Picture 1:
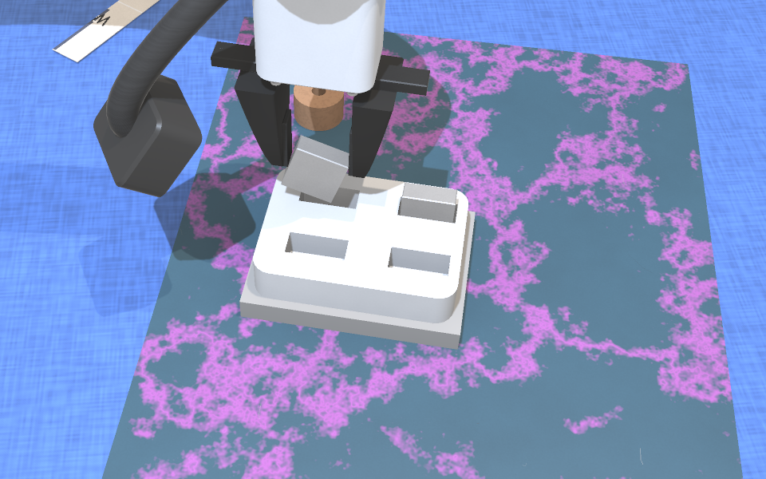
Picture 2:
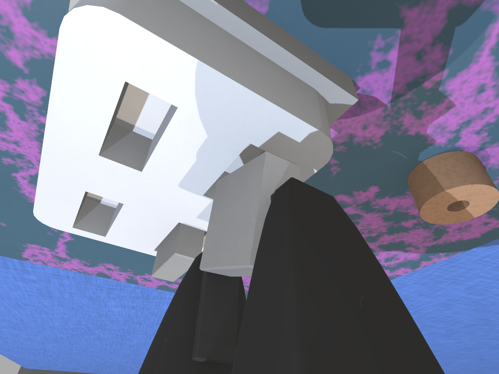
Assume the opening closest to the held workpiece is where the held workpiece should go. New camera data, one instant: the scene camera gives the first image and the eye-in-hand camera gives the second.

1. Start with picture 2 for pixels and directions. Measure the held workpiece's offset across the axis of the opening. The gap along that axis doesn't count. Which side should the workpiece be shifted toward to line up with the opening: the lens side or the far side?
the far side
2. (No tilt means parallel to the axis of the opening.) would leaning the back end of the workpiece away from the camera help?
no
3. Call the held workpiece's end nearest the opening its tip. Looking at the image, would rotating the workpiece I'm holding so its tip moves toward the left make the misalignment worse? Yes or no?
No
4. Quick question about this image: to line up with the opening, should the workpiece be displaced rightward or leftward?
It should be displaced leftward.
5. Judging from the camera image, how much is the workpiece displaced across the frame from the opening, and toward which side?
4 mm toward the right
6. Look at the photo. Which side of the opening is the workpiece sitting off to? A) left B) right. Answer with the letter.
B
